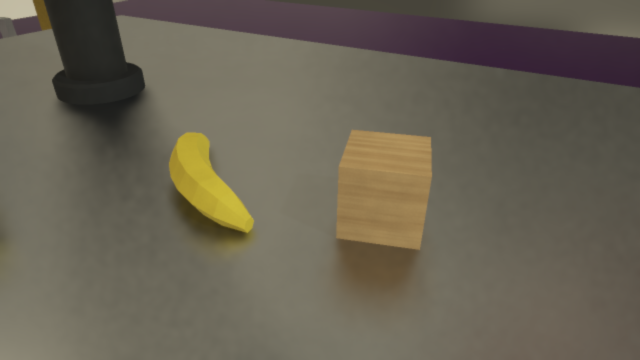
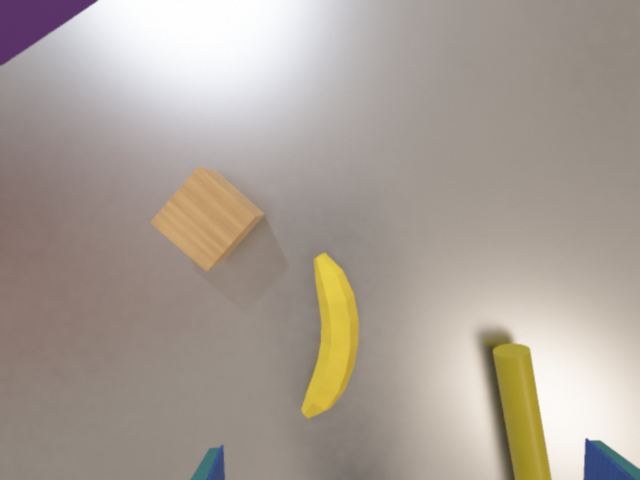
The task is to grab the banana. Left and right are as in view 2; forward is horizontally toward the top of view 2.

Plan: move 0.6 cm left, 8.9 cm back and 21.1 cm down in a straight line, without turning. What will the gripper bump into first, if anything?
Nothing
